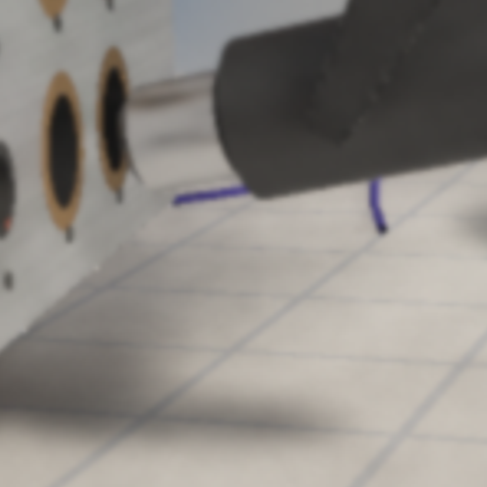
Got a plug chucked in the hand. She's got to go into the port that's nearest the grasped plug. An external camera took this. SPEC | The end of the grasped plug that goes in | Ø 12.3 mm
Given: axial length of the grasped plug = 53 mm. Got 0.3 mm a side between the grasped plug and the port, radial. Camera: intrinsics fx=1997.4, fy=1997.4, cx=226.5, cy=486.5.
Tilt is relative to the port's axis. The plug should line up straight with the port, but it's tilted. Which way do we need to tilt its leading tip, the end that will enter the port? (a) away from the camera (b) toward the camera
b
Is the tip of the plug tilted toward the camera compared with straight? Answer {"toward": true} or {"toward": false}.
{"toward": false}
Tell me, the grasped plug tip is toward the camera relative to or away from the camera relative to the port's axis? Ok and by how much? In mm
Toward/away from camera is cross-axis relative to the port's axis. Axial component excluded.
4.6 mm away
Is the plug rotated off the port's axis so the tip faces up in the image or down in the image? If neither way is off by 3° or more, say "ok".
Down
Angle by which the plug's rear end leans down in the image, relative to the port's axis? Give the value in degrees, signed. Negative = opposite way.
-10.4
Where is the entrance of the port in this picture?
(63, 151)
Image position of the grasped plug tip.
(136, 143)
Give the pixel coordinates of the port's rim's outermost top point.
(62, 92)
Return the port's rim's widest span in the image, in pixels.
118
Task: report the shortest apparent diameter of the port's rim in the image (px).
32
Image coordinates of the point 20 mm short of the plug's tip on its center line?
(301, 109)
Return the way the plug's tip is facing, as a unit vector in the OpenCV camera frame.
[-0.91, 0.12, 0.39]
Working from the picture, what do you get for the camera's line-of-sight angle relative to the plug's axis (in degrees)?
65.8
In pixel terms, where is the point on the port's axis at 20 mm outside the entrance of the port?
(240, 151)
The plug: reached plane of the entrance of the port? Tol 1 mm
No
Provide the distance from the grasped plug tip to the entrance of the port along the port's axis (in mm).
7.2
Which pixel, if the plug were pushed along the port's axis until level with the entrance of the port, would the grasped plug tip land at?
(74, 143)
